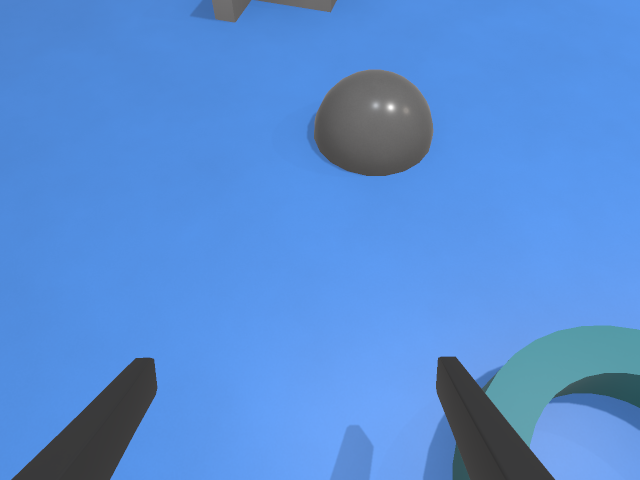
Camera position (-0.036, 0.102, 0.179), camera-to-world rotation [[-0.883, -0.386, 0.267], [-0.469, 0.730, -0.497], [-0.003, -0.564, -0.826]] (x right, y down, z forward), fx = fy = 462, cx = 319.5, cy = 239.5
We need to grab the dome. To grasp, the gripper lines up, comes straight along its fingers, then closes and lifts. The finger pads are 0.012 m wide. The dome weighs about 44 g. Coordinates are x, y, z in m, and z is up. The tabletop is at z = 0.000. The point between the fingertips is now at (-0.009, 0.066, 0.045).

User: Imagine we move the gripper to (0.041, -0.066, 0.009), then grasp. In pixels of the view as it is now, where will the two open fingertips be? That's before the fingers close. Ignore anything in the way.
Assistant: (263, 134) and (419, 133)

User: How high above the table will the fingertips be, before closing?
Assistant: 0.009 m

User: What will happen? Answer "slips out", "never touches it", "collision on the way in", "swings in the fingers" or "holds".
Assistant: collision on the way in
